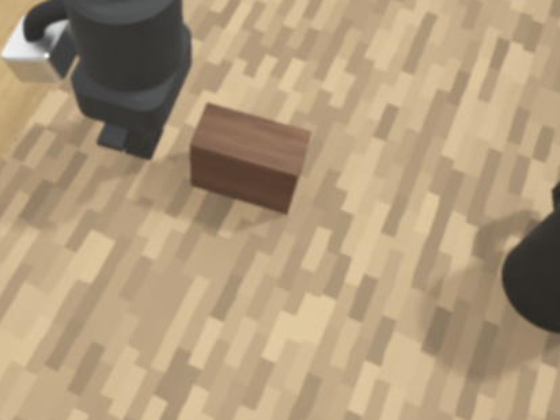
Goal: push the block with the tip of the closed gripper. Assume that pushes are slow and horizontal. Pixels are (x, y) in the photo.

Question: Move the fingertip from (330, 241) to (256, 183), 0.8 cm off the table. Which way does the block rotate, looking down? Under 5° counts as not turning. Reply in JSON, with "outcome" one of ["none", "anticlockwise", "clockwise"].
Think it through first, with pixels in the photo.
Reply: In the photo, it goes mostly left.
The center of mass is at (248, 160). Projected to the push's height, it's at (246, 174).
The push's line passes through the center of mass.
Pushing left, through the center of mass, slides it with almost no turn.
Answer: {"outcome": "none"}
